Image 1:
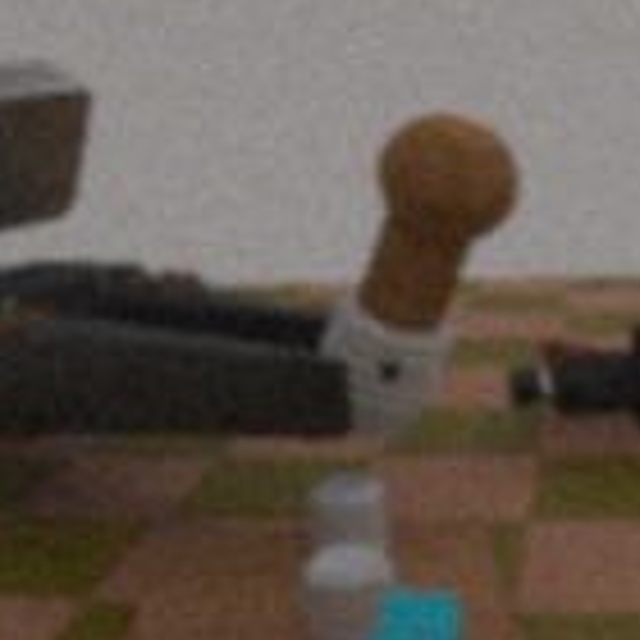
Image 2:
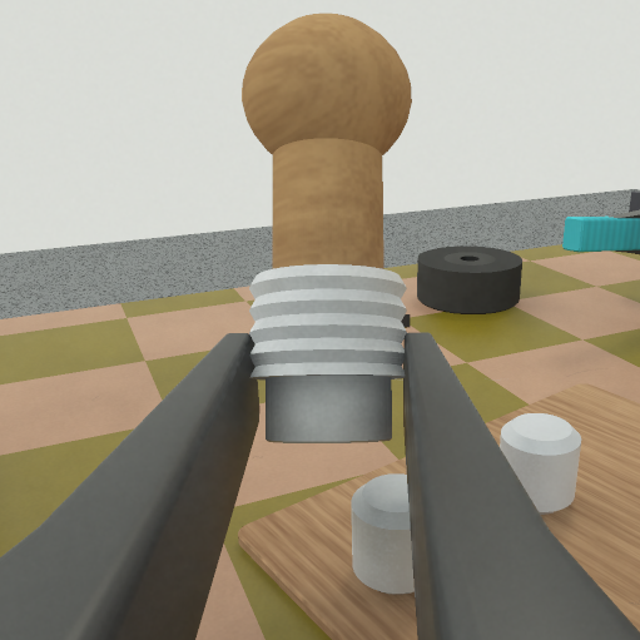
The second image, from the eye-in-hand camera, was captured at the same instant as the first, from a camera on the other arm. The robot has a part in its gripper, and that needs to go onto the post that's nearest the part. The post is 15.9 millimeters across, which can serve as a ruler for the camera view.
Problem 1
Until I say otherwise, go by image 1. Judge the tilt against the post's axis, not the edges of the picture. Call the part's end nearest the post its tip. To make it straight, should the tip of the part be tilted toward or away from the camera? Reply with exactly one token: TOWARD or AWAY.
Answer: TOWARD
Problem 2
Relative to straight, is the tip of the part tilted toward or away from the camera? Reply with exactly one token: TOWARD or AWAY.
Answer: AWAY
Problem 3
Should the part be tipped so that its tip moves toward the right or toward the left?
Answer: Its tip should move toward the right.
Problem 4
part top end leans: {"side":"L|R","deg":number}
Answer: {"side":"R","deg":20}
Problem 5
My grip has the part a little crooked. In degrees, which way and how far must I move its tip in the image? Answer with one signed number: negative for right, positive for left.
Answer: -20°
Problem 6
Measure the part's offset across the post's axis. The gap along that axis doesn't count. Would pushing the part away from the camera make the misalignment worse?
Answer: Yes
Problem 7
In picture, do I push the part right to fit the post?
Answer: No
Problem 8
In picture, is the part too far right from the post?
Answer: Yes
